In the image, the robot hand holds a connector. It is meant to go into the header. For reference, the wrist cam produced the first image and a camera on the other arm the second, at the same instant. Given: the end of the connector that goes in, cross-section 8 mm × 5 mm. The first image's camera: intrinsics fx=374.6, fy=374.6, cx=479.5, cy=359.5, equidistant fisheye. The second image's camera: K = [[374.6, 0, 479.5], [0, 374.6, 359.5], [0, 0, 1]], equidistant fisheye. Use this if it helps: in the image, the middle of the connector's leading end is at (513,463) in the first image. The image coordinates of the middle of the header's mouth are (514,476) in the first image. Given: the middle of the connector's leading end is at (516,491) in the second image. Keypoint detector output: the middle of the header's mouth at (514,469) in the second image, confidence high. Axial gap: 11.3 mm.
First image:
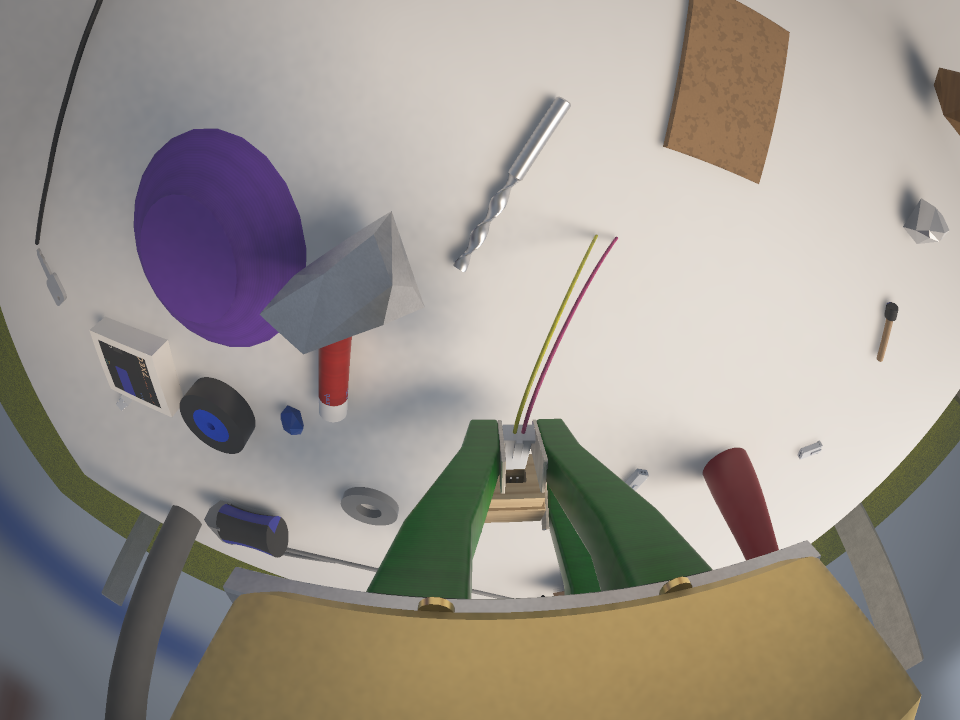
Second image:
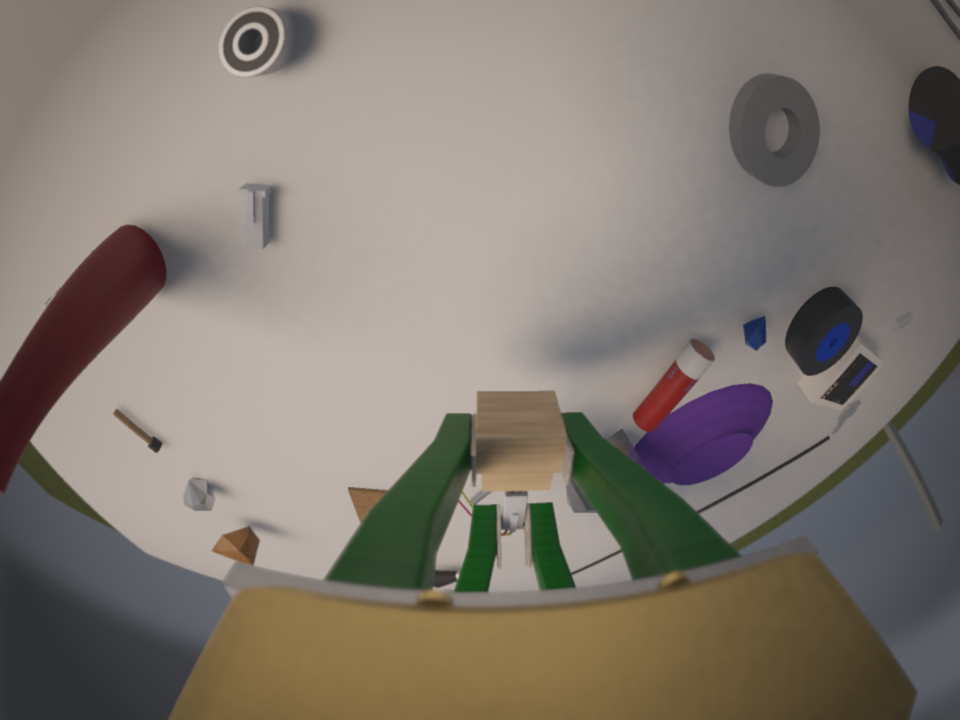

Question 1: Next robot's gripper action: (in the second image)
Shift the connector 1.3 mm to the left. Then push it straight in.
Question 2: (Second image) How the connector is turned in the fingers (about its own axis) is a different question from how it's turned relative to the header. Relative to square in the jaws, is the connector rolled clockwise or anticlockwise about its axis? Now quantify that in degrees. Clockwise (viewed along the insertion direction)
0°
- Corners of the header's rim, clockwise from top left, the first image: (502,469), (525,469), (526,482), (503,483)
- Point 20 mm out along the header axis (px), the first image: (519,450)
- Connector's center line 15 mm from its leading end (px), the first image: (517,441)
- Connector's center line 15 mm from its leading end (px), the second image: (512,515)
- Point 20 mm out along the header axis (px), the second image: (510,506)
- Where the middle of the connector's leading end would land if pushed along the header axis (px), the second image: (518,469)
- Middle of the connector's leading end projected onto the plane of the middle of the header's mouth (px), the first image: (510,476)
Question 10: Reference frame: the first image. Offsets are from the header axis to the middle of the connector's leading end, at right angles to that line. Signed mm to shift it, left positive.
-1.3 mm
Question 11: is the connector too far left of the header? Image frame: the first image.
yes
